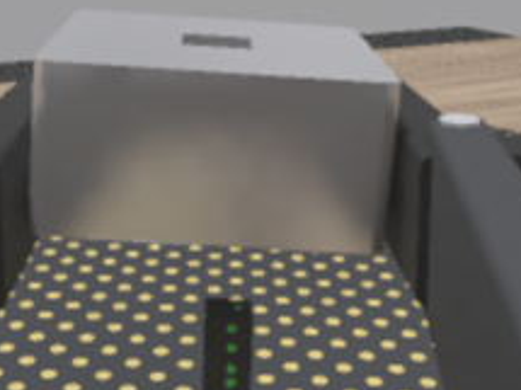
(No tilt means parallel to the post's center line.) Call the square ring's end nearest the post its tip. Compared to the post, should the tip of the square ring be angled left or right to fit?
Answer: Right.
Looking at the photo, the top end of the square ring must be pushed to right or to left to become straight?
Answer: left
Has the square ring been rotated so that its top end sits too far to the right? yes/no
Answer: yes
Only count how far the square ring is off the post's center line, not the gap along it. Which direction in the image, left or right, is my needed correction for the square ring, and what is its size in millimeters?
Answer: Right, 3.5 mm
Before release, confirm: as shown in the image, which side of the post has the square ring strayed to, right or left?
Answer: Left
